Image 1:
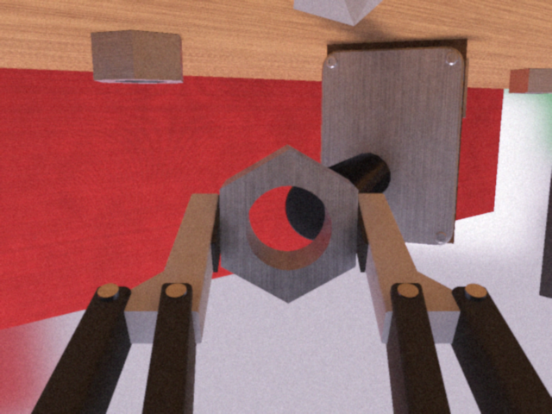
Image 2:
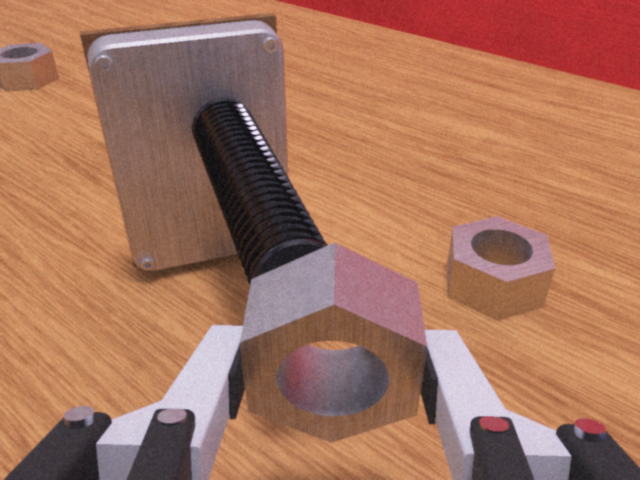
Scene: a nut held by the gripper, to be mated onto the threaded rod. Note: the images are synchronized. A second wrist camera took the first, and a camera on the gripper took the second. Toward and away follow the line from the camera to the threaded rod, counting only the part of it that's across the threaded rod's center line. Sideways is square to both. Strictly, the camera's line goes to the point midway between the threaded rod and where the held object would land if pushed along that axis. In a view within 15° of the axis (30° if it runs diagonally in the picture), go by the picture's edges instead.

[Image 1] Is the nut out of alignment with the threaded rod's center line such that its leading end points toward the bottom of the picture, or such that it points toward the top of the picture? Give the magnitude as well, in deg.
11° up

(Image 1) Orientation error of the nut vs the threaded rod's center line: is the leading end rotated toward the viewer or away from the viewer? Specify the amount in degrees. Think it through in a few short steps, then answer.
Leading end at (287, 214)
20 mm back along its center line: (288, 228)
If it were straight, that would be at (263, 227)
The difference has a component of 18.8 px toward the viewer
At about 3.23 px/mm, that's 18.8 / 3.23 = 5.8 mm
Its tail end leans asin(5.8 / 20) = 17° that way, so its leading end points away from the viewer
Answer: 17° away

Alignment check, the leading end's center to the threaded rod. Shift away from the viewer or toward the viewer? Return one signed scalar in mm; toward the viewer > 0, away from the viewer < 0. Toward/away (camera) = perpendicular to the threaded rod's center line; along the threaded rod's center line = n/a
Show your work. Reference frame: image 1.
Image 1: leading end at (287, 214), threaded rod at (315, 209)
Image 2: leading end at (333, 315), threaded rod at (295, 278)
Let g be the gap along the axis, d the offset away from image 1's camera, and s the offset downward in image 1
s ≈ -3.5 mm
In image 1 it looks 8.6 mm out along the axis: 0.33 g + 0.94 d + 0.03 s = 8.6
In image 2 it looks 12.1 mm out along the axis: 0.67 g - 0.2 d - 0.71 s = 12.1
Solving: g = 15.5 mm, d = 3.8 mm
Answer: 3.8

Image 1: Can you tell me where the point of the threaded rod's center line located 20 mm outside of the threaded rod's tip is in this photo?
(297, 220)

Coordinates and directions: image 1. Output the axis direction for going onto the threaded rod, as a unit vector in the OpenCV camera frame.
[0.35, -0.18, 0.92]

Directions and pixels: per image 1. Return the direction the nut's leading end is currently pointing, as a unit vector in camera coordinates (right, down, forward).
[0.00, -0.19, 0.98]

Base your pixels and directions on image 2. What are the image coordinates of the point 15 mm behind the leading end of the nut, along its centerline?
(332, 361)

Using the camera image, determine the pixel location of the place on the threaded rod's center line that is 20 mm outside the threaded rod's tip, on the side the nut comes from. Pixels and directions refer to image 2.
(319, 330)

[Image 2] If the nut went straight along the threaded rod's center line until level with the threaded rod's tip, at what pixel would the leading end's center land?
(313, 276)

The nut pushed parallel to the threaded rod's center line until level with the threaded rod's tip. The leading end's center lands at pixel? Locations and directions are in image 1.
(301, 205)
